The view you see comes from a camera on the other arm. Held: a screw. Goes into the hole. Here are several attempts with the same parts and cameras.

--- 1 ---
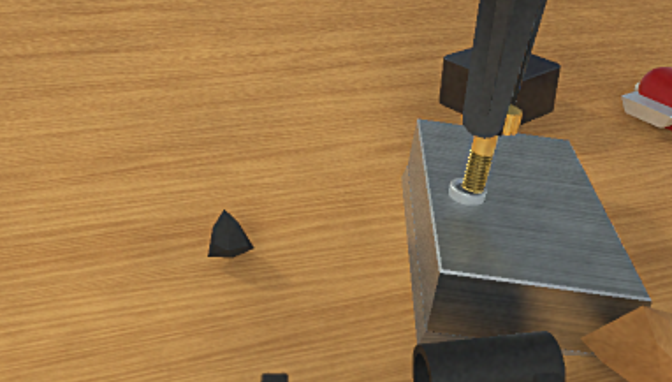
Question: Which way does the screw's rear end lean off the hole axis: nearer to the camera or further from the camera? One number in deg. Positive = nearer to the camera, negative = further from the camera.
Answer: -8.4
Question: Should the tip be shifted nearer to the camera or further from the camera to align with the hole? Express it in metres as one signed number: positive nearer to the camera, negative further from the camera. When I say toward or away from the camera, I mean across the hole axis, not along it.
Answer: -0.0040
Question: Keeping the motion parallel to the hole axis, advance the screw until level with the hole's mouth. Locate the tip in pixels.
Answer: (471, 192)
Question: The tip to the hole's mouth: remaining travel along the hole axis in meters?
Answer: 0.0016 m

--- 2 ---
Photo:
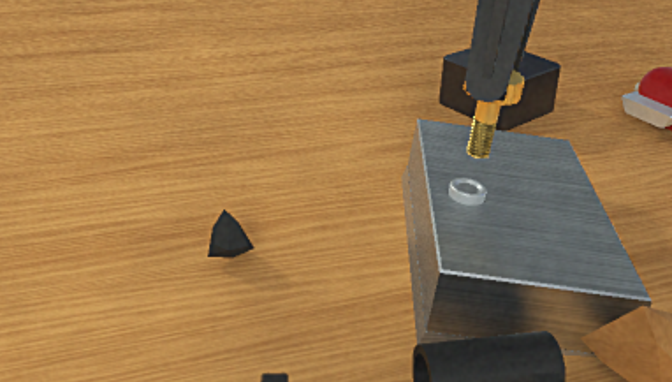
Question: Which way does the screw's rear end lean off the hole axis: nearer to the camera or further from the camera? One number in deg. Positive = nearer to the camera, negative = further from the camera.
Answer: 0.3
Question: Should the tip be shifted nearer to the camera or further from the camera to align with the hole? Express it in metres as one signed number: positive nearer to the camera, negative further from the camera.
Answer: 0.0032
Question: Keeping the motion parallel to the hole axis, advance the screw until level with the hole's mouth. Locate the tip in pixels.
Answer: (470, 182)
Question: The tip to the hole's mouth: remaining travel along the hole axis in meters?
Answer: 0.0115 m
